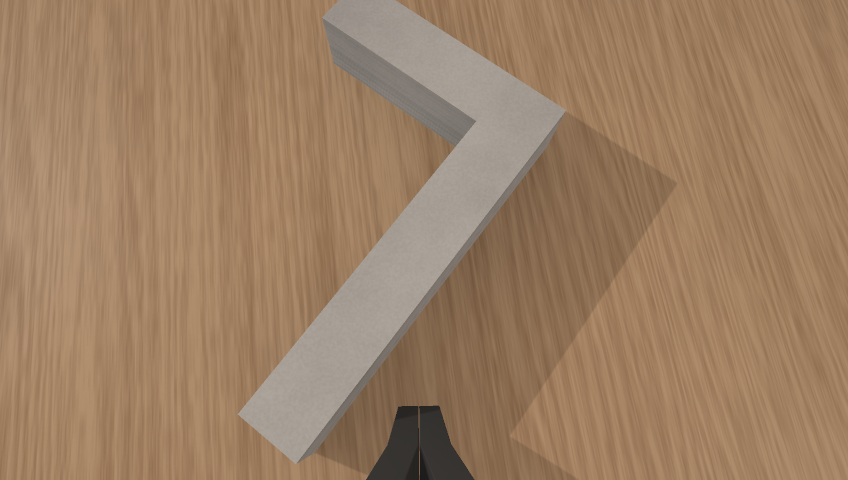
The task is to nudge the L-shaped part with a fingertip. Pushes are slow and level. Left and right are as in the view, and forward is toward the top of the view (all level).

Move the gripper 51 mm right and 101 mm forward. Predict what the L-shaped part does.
It slides along with almost no turn.

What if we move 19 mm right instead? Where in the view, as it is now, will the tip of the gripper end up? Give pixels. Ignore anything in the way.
(489, 424)
